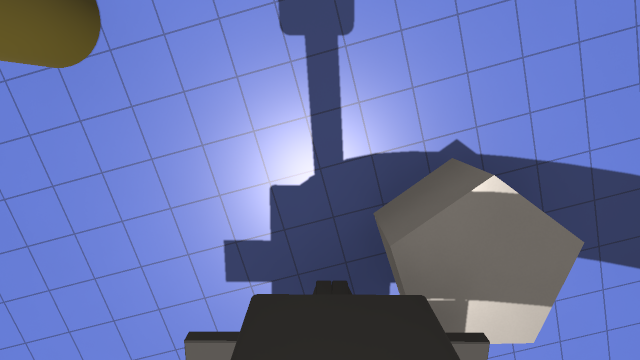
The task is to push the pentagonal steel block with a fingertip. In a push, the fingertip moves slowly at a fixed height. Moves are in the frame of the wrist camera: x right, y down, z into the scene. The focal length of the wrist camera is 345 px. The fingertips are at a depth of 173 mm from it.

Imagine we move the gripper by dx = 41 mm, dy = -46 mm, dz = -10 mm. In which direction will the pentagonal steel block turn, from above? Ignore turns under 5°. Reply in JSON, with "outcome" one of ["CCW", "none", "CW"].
{"outcome": "CW"}
